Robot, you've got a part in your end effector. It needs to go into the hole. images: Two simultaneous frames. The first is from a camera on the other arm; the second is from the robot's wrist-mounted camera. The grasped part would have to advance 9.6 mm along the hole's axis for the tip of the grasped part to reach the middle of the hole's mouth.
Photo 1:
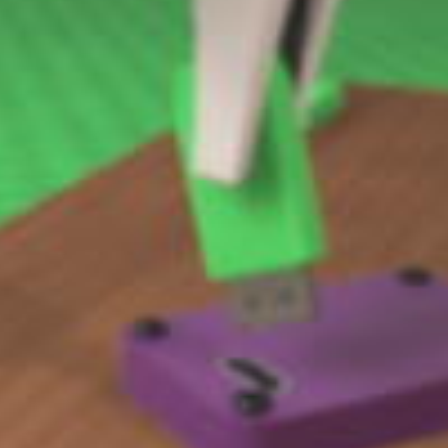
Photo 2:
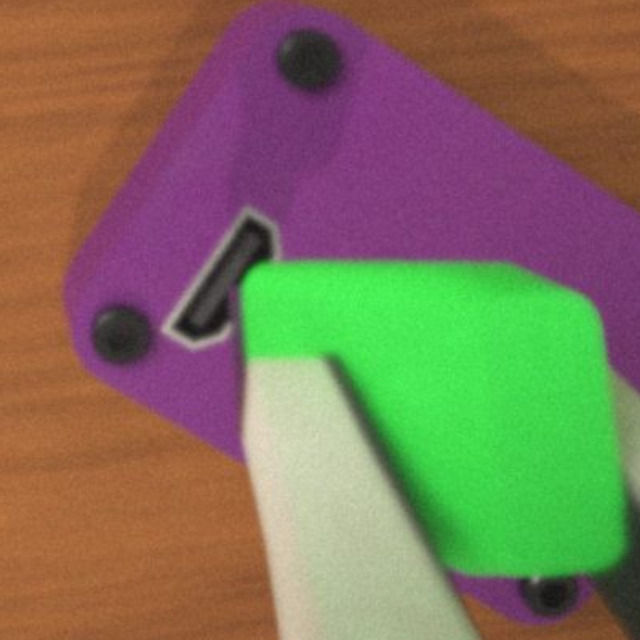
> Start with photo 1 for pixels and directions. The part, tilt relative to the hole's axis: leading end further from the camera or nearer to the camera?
nearer
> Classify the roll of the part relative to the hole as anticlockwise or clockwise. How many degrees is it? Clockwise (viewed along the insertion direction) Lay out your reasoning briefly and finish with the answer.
Across its leading end, its midline runs from (241, 329) to (320, 318)
Matched to the hole, that would run from (258, 324) to (303, 324)
So it's rolled about 33° anticlockwise
=> anticlockwise, 33°
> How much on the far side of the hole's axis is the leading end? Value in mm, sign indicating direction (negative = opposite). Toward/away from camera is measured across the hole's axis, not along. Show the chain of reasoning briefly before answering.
Photo 1: leading end at (280, 324), hole at (255, 374)
Photo 2: leading end at (254, 359), hole at (227, 283)
Let g be the gap along the axis, d the offset away from photo 1's camera, and s the offset to the right in photo 1
s ≈ 3.7 mm
In photo 1 it looks 8.1 mm out along the axis: 0.91 g + 0.41 d = 8.1
In photo 2 it looks -2.0 mm across the axis (right is positive): 0.98 d - 0.18 s = -2.0
Solving: g = 9.5 mm, d = -1.4 mm
=> -1.4
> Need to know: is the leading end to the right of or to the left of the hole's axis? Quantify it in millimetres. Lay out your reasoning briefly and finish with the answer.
Leading end at (280, 324), hole at (255, 374)
Gap along the axis ≈ 9.6 mm
Pushed straight in, it lands at (278, 379)
Its miss has a component of 23.1 px to the right
Scale that way ≈ 6.2 px/mm
Offset = 23.1 / 6.2 = 3.7 mm
=> right, 3.7 mm
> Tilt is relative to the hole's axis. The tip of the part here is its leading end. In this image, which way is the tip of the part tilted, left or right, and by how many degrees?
Right, 14 degrees
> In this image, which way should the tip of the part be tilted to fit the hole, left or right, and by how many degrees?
Left, 14 degrees
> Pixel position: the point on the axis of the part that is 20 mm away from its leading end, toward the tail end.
(254, 200)
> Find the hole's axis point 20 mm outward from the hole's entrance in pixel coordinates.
(258, 258)
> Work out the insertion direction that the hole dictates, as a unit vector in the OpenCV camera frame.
[0.01, 0.92, 0.40]
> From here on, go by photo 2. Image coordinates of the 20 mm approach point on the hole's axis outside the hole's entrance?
(287, 367)
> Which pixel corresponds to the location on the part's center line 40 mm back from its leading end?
(524, 422)
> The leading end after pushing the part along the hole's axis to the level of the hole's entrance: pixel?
(229, 319)
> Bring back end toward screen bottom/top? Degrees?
Toward screen bottom, 19°
